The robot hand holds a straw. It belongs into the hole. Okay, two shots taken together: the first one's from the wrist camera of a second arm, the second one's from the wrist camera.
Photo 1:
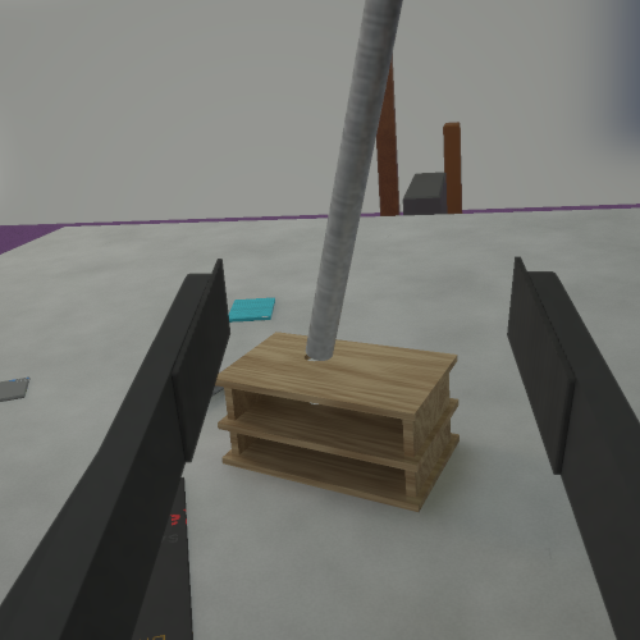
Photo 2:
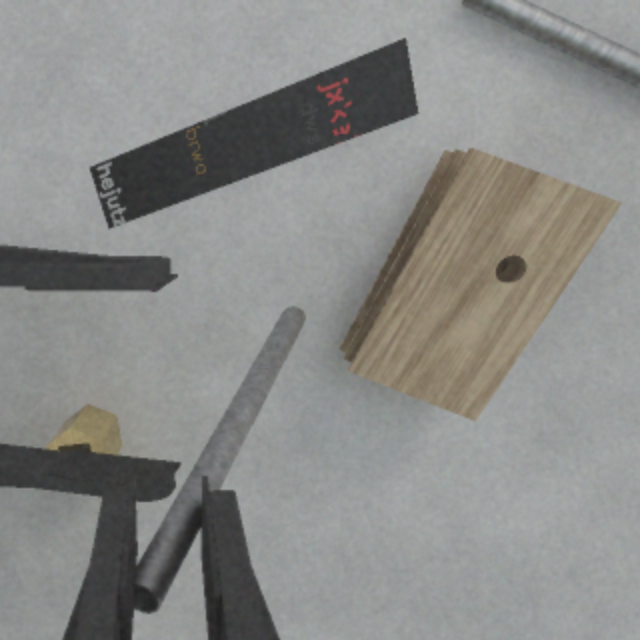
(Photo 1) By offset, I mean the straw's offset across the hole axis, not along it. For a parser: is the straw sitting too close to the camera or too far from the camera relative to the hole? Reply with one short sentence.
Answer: It is too close to the camera.

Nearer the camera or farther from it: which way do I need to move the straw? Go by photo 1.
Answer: Farther from it.

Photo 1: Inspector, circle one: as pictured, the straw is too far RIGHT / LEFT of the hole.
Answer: Right

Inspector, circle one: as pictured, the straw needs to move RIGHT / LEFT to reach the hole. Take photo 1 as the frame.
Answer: Left

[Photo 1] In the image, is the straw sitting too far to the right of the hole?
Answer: Yes

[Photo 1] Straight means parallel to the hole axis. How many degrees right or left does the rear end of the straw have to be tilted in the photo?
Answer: 11.9° left.

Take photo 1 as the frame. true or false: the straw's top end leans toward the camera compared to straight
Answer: true
